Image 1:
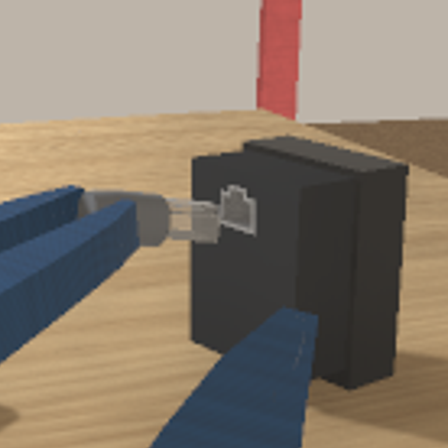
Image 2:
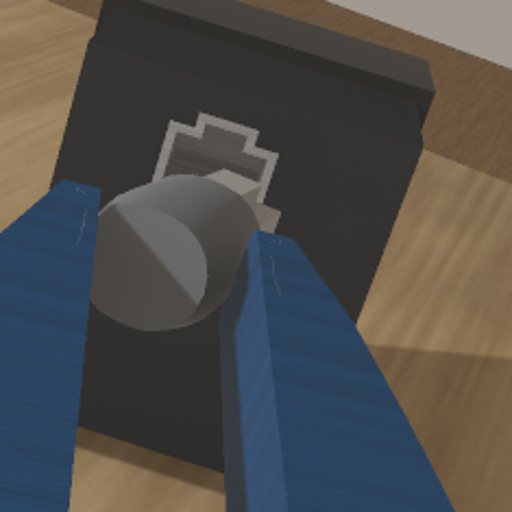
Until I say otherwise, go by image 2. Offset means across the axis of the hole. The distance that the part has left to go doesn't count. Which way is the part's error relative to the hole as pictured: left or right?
Right
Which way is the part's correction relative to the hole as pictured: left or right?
Left
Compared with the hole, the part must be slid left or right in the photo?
Left
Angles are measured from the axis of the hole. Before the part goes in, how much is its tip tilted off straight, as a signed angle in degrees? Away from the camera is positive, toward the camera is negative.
+11.0°
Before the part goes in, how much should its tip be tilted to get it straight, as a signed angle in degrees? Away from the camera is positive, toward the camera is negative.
-11.0°
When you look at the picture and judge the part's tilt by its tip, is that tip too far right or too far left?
The tip is too far right.
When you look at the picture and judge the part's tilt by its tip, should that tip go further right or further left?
The tip should go further left.
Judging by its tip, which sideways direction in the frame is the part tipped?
Right
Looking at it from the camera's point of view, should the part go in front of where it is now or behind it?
front
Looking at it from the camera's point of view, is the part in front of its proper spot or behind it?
behind
